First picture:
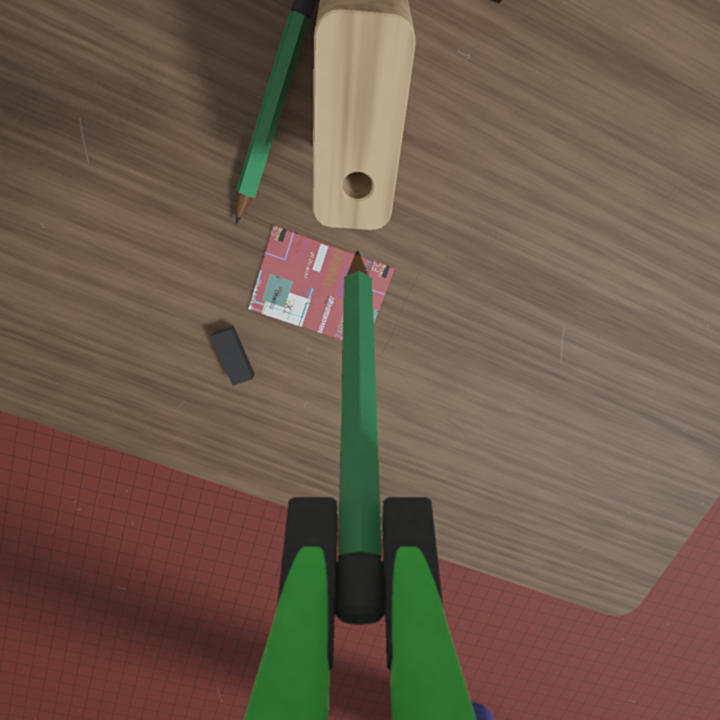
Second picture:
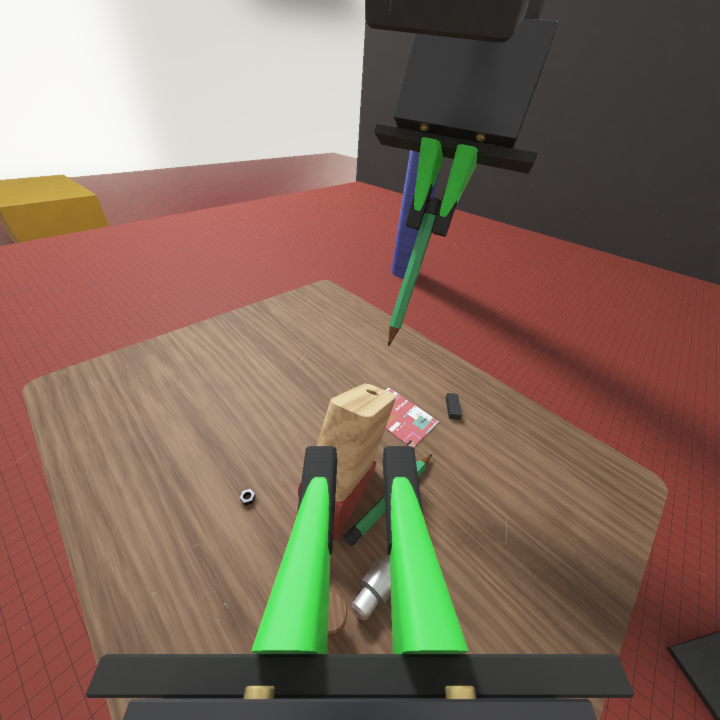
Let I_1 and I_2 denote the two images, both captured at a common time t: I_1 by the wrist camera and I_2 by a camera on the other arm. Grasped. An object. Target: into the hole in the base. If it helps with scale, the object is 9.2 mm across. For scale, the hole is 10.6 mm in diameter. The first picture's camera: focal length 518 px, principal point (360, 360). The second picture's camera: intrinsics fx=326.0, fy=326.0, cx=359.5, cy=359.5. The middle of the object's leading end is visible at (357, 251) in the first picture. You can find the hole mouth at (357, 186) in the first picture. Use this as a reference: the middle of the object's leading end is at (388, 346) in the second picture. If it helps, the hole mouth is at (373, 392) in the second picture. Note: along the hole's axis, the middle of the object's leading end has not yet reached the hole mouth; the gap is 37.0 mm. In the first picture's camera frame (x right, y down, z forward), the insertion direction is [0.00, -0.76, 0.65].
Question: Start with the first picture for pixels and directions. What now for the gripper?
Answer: It's lined up and straight, so guide it straight in.
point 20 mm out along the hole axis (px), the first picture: (357, 219)
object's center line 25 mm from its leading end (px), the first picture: (357, 308)
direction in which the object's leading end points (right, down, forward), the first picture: [-0.01, -0.76, 0.65]
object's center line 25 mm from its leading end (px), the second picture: (399, 313)
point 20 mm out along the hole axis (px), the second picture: (381, 367)
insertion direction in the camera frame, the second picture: [-0.29, 0.93, 0.20]
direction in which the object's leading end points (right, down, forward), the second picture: [-0.29, 0.94, 0.20]
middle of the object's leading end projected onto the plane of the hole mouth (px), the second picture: (373, 392)
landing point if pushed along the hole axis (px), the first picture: (357, 186)
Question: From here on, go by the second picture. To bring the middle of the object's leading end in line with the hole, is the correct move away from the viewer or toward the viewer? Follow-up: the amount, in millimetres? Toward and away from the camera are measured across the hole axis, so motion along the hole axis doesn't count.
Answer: 0 mm
